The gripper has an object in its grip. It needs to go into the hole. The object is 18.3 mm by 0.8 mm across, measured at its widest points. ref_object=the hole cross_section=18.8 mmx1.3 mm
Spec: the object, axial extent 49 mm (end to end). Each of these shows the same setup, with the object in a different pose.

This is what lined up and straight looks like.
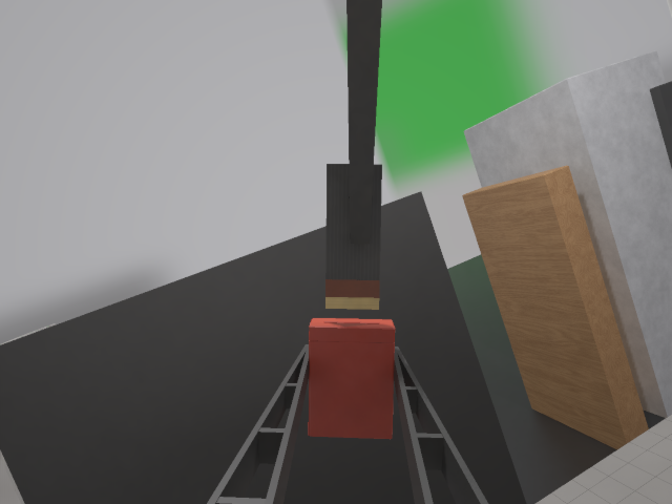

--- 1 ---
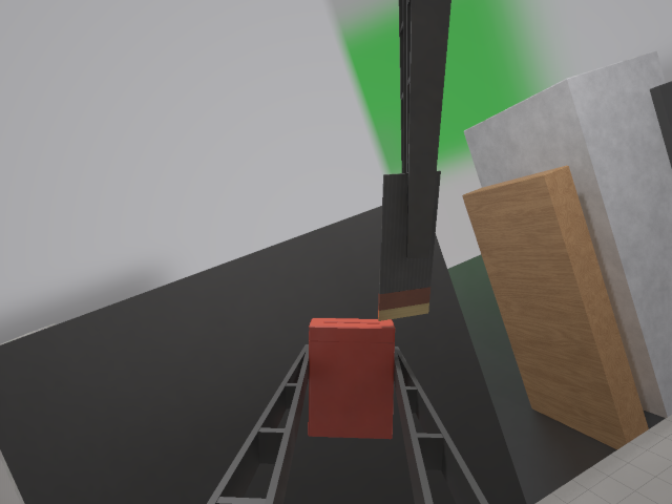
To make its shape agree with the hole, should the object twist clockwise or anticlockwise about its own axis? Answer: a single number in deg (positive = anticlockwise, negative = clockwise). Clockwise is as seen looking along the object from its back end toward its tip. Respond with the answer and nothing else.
-19
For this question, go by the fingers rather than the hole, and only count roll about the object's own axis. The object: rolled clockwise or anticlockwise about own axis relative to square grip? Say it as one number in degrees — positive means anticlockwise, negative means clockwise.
19
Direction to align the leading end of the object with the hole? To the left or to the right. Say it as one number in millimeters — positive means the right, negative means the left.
-17.4
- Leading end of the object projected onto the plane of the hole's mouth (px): (403, 324)
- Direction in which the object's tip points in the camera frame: [0.01, 0.93, 0.38]

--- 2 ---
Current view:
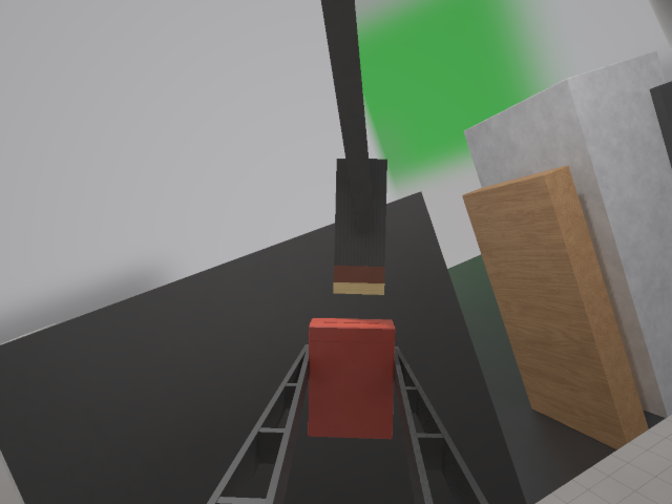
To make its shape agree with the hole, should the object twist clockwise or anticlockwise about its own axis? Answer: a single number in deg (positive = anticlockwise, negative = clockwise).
2
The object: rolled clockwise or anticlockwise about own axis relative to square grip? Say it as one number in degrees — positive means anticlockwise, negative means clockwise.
-2
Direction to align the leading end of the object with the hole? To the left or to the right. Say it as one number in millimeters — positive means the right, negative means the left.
-2.2
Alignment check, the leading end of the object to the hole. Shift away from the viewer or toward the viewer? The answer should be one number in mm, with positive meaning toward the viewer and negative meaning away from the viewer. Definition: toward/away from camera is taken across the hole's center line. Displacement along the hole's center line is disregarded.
7.8
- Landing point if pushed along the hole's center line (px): (358, 317)
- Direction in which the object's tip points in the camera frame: [-0.02, 1.00, -0.01]

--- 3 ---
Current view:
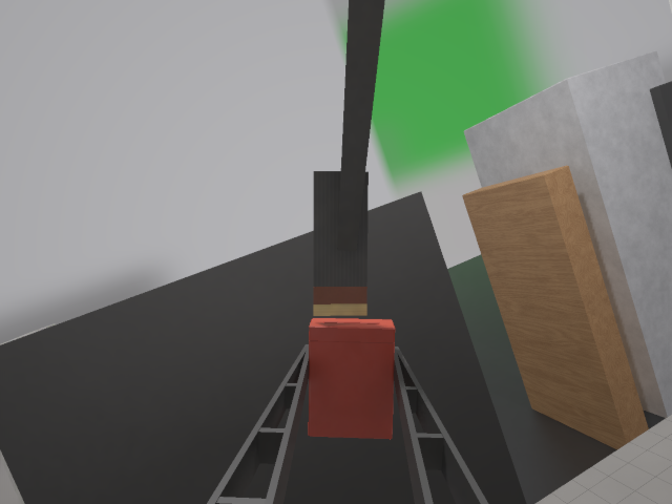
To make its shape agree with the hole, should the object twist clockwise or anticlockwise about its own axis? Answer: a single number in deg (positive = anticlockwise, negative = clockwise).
-6
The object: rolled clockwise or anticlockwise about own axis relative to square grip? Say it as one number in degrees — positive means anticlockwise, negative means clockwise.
6
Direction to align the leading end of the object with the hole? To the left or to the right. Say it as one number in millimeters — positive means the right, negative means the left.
4.0
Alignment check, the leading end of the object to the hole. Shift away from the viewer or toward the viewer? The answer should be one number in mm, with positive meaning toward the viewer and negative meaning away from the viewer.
0.1
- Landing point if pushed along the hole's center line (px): (340, 322)
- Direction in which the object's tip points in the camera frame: [0.00, 1.00, 0.09]

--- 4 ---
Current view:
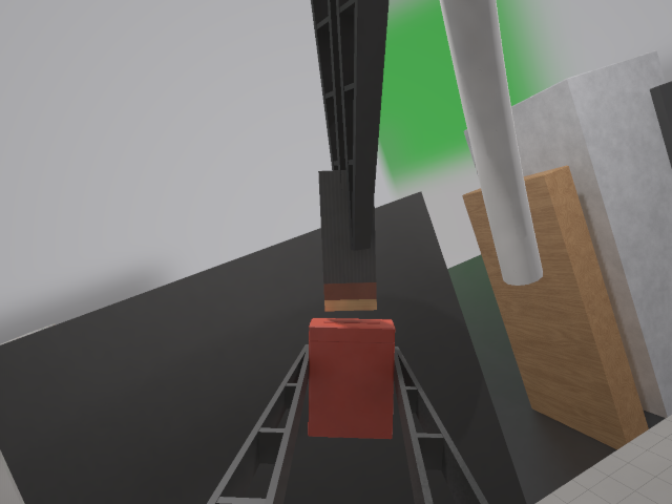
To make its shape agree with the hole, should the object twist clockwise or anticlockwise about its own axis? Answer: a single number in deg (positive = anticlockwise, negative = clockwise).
0
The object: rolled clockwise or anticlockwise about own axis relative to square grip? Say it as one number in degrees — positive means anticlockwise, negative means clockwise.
-30
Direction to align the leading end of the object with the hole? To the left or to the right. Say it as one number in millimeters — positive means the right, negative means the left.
0.5
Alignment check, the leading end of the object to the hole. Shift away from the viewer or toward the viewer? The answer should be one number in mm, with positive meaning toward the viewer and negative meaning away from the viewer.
4.8
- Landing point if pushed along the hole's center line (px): (350, 319)
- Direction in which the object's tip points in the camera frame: [0.04, 0.98, 0.20]

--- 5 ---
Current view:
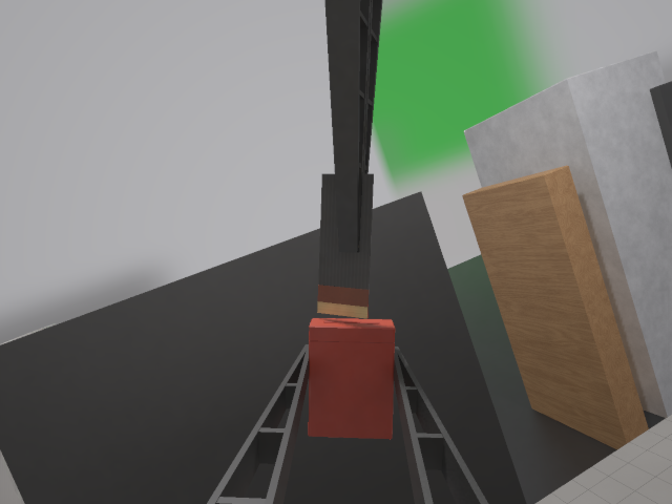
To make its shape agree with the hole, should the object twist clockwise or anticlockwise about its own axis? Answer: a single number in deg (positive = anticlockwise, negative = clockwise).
17
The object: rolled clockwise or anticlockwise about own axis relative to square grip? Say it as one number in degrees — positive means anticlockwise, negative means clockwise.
0
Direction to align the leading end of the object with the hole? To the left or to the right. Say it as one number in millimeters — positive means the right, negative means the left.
3.4
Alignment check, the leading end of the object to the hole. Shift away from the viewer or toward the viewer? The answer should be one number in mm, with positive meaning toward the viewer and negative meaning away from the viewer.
2.4
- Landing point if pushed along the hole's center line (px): (342, 320)
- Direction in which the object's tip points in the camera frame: [-0.04, 0.99, 0.09]

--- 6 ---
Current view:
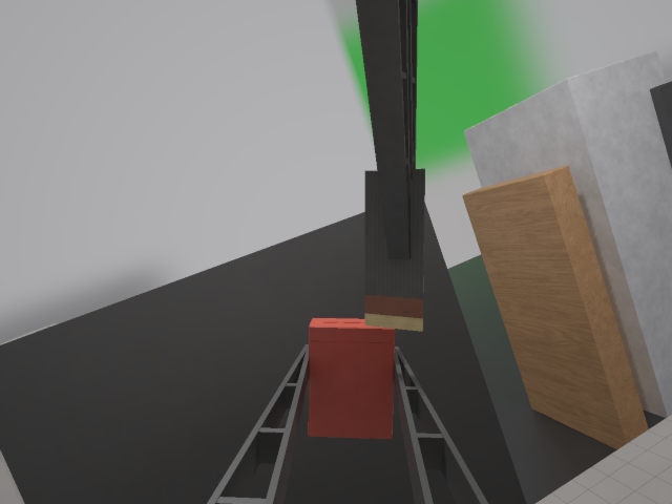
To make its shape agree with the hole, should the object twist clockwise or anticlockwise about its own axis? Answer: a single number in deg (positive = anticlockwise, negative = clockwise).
19
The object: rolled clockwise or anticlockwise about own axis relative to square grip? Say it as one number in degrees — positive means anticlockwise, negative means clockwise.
0
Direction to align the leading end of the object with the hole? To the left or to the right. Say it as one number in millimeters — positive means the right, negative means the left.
-13.5
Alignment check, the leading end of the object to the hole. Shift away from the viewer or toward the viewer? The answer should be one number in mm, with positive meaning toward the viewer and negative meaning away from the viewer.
-11.1
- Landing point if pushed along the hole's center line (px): (393, 333)
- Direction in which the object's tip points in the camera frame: [0.01, 0.99, 0.12]

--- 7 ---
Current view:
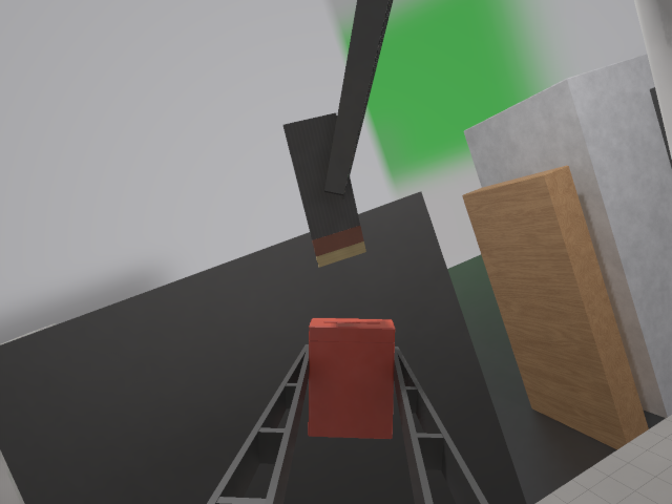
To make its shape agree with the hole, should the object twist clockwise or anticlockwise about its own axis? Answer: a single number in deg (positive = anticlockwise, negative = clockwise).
-21
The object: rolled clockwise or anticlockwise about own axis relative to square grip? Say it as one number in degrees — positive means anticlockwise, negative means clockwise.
17
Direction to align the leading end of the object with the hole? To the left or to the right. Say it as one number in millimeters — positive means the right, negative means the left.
3.5
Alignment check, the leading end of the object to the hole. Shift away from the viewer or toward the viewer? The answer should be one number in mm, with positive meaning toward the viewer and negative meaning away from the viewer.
6.7
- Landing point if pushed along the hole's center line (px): (341, 317)
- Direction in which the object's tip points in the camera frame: [0.22, 0.93, 0.28]
